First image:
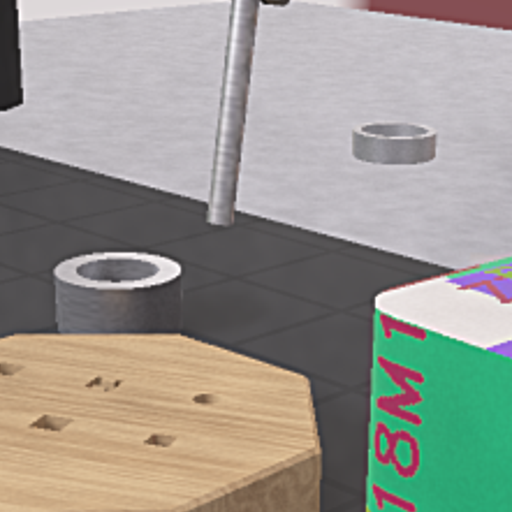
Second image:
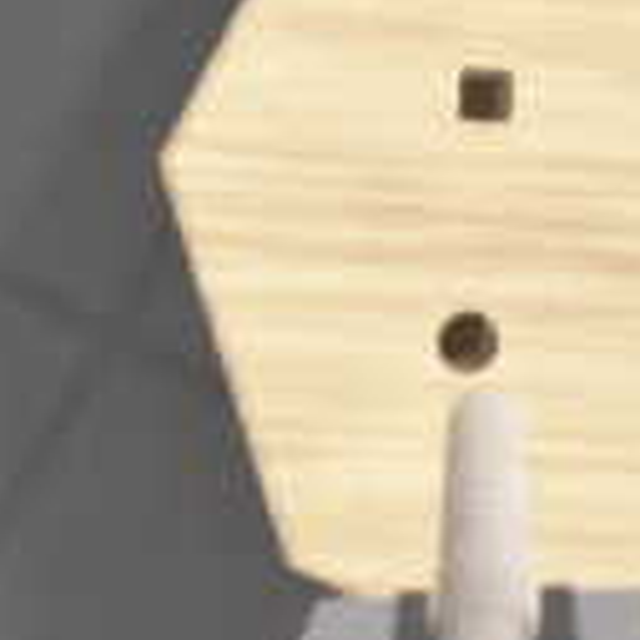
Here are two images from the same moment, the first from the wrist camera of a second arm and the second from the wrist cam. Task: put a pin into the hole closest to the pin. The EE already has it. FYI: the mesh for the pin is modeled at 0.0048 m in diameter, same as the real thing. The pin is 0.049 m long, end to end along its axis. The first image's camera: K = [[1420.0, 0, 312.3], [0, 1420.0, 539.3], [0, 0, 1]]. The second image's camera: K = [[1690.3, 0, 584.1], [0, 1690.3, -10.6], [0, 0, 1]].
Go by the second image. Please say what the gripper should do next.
Tilt the pin's rear end 5° to the right and 7° toward the top of the picture, pivoting on its tip. Move the pin 2 mm to the right and 2 mm toward the top of the picture. Then slide it straight in.
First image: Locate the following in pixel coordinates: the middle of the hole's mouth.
[207, 398]
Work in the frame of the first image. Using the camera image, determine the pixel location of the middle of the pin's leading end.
[219, 222]
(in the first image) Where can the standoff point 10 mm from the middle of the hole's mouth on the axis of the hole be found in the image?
[206, 349]
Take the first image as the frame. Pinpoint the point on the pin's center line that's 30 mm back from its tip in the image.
[239, 50]
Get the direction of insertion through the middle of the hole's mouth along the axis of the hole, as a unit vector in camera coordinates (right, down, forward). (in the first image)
[-0.02, 0.89, 0.46]
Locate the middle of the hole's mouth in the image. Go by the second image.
[468, 342]
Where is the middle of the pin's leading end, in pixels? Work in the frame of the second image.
[482, 424]
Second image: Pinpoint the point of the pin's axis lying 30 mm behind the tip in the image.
[484, 582]
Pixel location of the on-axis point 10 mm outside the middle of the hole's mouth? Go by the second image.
[479, 353]
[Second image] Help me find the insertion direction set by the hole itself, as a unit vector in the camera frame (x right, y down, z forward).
[-0.16, 0.11, 0.98]
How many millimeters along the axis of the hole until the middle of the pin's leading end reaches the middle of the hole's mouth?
34 mm
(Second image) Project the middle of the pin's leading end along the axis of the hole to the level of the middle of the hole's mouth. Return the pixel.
[444, 370]
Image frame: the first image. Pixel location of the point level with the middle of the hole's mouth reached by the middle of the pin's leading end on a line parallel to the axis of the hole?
[221, 395]
